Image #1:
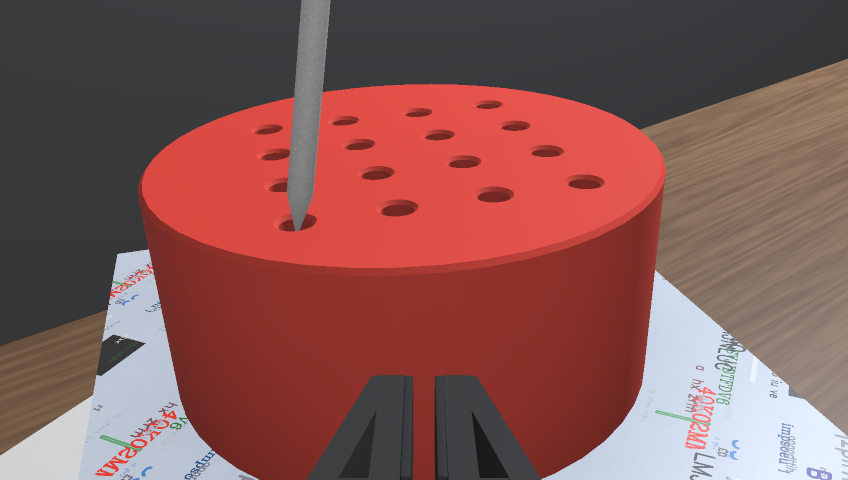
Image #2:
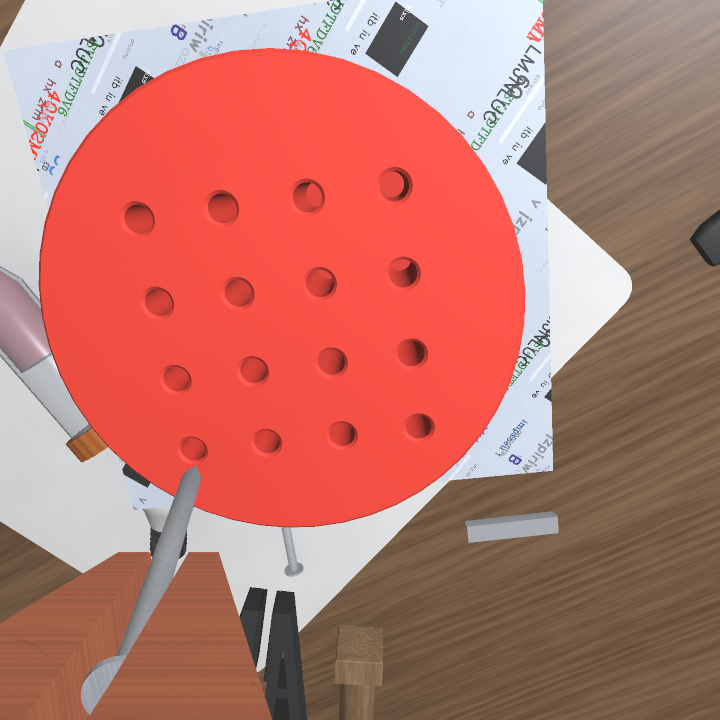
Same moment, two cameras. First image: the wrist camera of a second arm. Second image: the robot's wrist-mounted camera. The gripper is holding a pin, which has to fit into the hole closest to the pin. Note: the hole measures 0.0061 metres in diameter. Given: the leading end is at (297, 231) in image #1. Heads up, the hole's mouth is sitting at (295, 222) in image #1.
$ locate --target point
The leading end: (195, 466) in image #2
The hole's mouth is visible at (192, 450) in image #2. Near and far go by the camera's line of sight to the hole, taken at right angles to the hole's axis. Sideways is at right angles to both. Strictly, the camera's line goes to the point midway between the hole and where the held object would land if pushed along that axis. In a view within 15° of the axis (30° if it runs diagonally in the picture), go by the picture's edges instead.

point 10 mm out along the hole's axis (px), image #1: (288, 167)
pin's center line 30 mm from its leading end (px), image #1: (311, 50)
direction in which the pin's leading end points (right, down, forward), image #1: [-0.13, 0.93, 0.34]
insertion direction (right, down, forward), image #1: [0.03, 0.90, 0.44]
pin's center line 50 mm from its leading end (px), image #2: (153, 596)
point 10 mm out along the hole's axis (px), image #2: (178, 471)
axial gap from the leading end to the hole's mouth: 0.2 mm
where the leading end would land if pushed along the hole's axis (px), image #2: (195, 466)
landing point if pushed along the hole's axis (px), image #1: (297, 232)

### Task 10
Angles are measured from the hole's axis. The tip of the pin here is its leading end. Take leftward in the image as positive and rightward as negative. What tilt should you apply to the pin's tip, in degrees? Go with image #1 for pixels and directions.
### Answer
-10.4°

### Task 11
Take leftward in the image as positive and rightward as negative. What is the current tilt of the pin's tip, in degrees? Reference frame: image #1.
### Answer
10.4°

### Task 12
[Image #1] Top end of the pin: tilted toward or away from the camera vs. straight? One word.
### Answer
away

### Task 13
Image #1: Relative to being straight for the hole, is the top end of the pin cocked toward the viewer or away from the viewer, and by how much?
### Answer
Away from the viewer, 4.3°

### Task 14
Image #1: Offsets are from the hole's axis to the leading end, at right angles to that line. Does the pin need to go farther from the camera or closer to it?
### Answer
Farther from the camera, by 4.2 mm.

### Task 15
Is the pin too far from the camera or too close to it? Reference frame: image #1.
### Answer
Too close to the camera, by 4.2 mm.

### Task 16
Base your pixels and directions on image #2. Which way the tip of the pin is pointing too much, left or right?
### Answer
It points too much to the left.

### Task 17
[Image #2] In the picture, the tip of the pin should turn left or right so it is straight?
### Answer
right

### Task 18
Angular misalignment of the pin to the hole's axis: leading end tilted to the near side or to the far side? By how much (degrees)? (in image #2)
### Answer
far side, 9.7°

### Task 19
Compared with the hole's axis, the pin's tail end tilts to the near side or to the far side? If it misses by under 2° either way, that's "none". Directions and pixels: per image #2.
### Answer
near side
